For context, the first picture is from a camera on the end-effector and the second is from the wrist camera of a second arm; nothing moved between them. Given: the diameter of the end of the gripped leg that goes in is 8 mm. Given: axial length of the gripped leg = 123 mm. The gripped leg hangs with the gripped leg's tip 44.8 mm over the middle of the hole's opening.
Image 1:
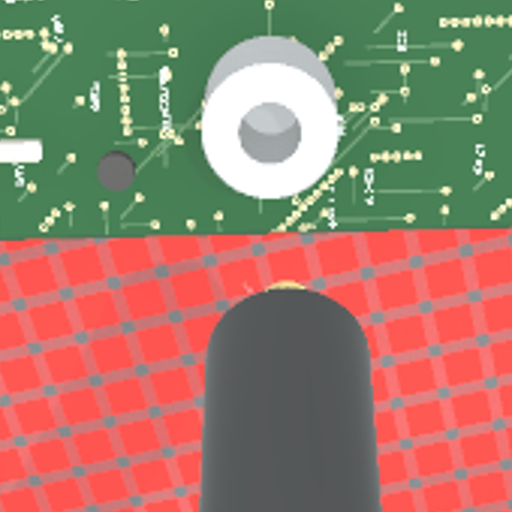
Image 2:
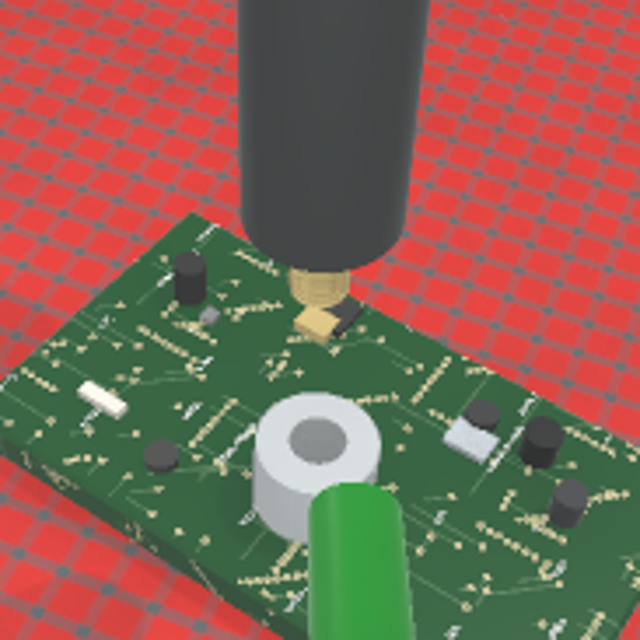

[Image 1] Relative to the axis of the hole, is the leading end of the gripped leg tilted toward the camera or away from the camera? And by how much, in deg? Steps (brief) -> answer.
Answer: Leading end at (287, 307)
30 mm back along its center line: (289, 430)
If it were straight, that would be at (287, 414)
The difference has a component of 15.5 px away from the camera
At about 7.75 px/mm, that's 15.5 / 7.75 = 2.0 mm
Its back end leans asin(2.0 / 30) = 4° that way, so its leading end points toward the camera
=> Toward, 4°

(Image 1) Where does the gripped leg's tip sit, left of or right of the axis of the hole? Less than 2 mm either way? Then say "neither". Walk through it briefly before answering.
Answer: Leading end at (287, 307), hole at (270, 133)
Gap along the axis ≈ 44.8 mm
Pushed straight in, it lands at (286, 187)
Its miss has a component of 17.1 px right
Scale that way ≈ 6.61 px/mm
Offset = 17.1 / 6.61 = 2.6 mm
=> Right

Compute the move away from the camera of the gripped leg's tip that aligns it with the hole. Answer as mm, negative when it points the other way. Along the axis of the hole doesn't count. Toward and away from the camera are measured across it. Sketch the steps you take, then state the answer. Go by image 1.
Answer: Image 1: leading end at (287, 307), hole at (270, 133)
Image 2: leading end at (319, 286), hole at (318, 440)
Let g be the gap along the axis, d the offset away from image 1's camera, and s the offset to the right in image 1
s ≈ 2.6 mm
In image 1 it looks 21.7 mm out along the axis: 0.31 g + 0.95 d - 0.02 s = 21.7
In image 2 it looks 20.0 mm out along the axis: 0.6 g - 0.69 d - 0.41 s = 20.0
Solving: g = 44.7 mm, d = 8.3 mm
=> -8.3
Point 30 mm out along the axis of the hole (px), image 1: (268, 205)
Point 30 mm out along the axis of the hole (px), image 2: (331, 316)
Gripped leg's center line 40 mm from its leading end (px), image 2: (331, 37)
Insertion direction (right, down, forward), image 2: [-0.05, 0.63, 0.78]
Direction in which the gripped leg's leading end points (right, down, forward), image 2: [-0.01, 0.58, 0.81]
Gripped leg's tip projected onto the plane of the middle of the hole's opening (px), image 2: (300, 481)

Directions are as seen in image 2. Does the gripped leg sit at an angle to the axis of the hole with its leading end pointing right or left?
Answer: Right

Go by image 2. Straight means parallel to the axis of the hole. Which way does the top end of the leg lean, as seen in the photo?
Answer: Left
